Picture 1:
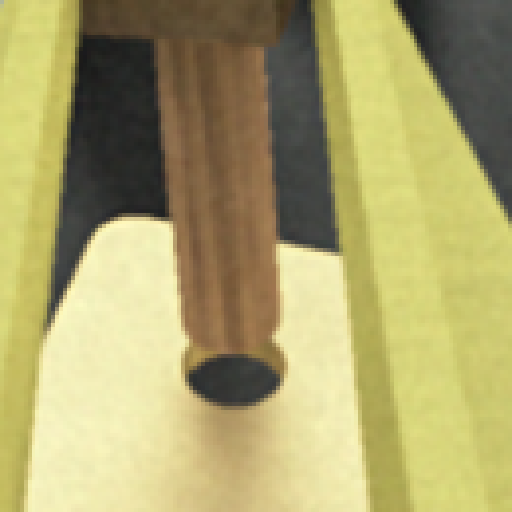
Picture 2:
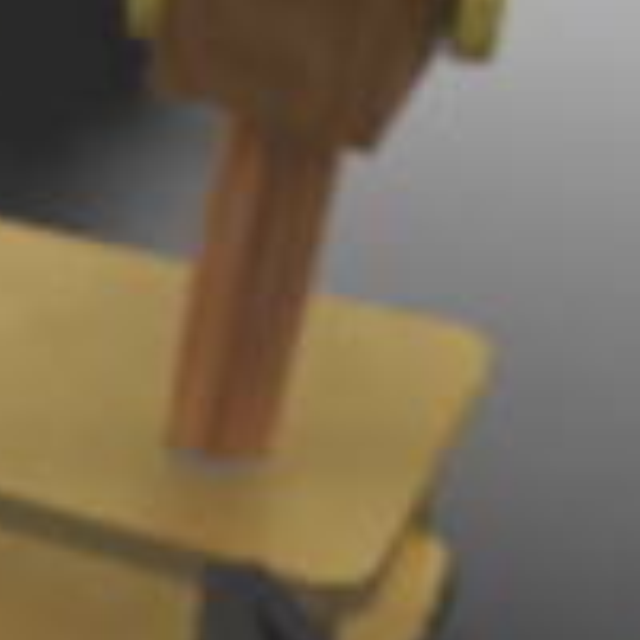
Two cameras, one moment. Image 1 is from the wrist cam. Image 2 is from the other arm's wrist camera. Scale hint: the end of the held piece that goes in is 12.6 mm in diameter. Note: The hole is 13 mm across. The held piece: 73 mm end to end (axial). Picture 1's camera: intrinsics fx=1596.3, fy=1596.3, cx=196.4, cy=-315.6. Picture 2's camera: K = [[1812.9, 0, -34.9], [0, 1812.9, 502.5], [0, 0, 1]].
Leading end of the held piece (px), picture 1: (232, 325)
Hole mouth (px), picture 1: (233, 364)
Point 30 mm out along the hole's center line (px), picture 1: (236, 169)
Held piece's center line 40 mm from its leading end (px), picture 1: (207, 36)
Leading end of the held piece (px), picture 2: (218, 433)
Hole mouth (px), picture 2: (217, 439)
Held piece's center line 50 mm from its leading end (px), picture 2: (304, 29)
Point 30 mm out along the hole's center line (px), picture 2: (243, 200)
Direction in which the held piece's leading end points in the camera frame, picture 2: [-0.07, 0.74, 0.67]
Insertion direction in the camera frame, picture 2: [-0.02, 0.82, 0.57]
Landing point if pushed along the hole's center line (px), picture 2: (216, 454)
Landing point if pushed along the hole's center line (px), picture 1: (232, 343)
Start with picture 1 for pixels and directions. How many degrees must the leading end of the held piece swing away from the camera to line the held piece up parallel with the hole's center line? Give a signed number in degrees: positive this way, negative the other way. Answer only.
7
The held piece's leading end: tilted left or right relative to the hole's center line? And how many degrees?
Right, 5°
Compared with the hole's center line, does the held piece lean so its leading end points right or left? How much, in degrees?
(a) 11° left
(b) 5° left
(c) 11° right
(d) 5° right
d
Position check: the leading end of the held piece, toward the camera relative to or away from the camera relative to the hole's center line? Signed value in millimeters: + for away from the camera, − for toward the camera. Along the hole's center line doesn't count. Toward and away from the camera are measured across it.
3
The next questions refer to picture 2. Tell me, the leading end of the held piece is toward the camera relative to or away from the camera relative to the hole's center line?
Toward
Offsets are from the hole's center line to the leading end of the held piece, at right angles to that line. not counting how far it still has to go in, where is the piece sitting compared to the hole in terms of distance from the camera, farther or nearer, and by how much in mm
nearer, 3 mm
